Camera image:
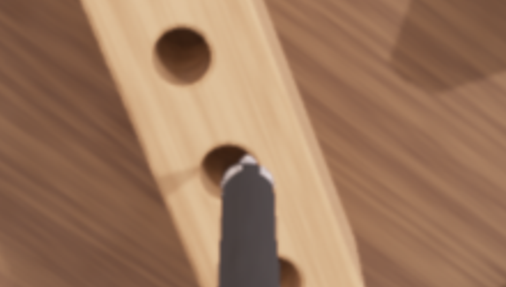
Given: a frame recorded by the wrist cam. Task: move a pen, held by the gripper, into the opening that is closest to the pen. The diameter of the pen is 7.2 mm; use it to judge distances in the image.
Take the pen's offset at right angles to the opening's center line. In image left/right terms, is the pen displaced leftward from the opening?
No
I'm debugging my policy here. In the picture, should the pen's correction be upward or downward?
Downward
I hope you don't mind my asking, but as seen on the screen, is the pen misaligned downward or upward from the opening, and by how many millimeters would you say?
Upward, 4.1 mm
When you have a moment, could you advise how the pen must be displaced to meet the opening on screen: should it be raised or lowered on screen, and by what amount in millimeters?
Lowered, 4.1 mm
